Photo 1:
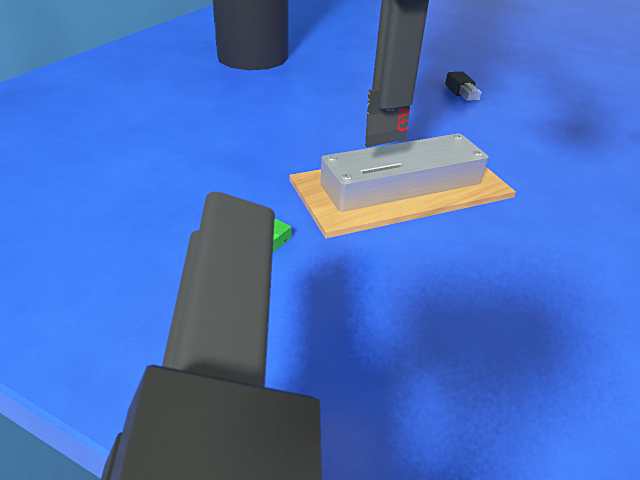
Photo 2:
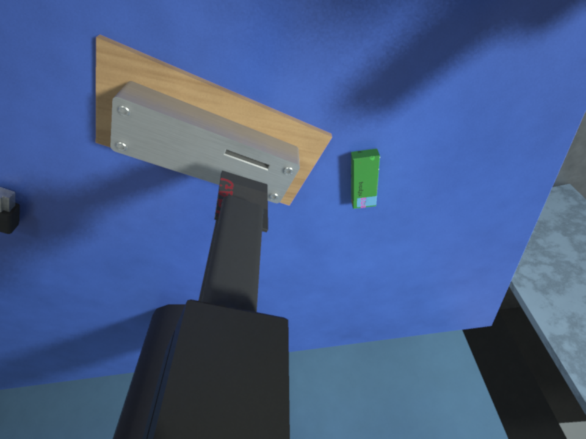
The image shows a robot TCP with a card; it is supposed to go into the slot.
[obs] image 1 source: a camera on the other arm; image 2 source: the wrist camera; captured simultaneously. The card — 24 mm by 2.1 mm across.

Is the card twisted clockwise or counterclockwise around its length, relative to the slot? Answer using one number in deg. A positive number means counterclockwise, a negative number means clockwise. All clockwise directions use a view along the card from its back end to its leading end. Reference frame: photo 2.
0
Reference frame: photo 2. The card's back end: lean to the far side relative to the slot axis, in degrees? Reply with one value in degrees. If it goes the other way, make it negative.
0
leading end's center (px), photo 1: (385, 142)
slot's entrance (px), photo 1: (382, 168)
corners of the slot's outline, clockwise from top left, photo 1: (361, 170), (400, 163), (402, 166), (363, 173)
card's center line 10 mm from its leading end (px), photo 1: (387, 126)
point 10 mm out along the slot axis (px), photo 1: (384, 152)
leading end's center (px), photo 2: (244, 178)
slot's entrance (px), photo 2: (247, 160)
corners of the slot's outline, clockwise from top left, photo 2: (226, 149), (269, 165), (267, 169), (224, 154)
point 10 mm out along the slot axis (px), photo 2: (245, 171)
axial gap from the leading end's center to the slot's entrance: 16 mm
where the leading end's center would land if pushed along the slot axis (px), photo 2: (247, 160)
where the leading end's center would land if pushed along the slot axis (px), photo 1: (382, 168)
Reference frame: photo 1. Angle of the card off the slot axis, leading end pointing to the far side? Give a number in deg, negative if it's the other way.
2
